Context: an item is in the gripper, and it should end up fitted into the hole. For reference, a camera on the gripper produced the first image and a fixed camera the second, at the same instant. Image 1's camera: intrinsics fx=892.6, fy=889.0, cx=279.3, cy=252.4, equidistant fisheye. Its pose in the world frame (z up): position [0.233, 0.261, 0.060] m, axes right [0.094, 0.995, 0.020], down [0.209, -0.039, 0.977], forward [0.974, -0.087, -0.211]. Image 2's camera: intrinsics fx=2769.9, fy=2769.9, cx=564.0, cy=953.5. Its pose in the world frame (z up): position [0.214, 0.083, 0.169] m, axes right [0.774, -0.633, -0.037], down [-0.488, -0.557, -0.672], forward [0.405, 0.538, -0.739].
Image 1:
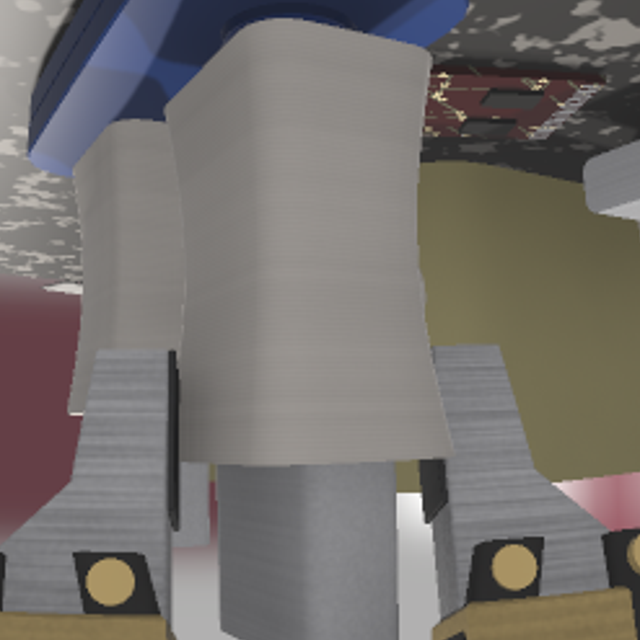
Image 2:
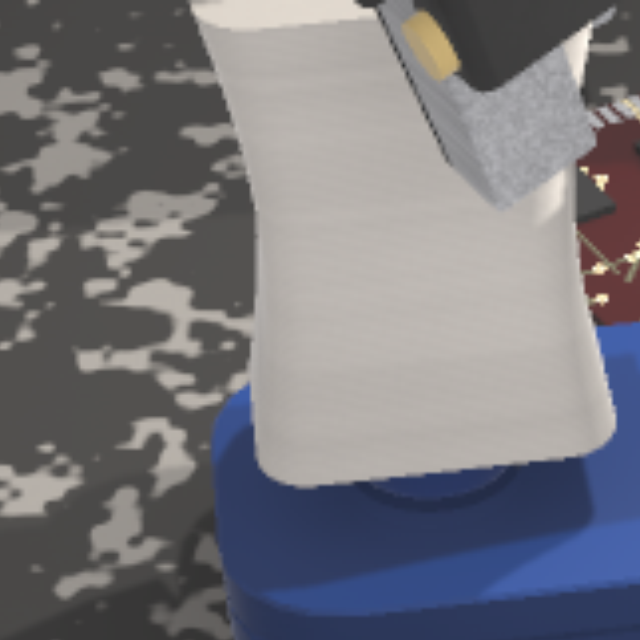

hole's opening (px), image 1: (288, 34)
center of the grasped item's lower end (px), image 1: (288, 42)
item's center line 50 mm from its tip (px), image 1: (299, 465)
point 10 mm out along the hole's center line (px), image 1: (290, 109)
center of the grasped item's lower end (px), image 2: (434, 445)
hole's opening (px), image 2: (435, 455)
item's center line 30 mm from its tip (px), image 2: (408, 158)
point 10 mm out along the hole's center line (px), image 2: (427, 366)
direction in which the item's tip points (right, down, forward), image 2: [0.04, 0.67, 0.74]
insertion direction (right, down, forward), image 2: [0.04, 0.67, 0.74]
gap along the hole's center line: 1.2 mm
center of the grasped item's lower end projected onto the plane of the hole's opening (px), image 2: (435, 455)
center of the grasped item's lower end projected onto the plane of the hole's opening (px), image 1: (288, 34)

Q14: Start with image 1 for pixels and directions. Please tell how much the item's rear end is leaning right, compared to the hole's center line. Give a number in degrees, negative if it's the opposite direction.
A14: 0.0

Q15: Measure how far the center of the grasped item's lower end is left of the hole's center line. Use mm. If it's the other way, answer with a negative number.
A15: 0.0
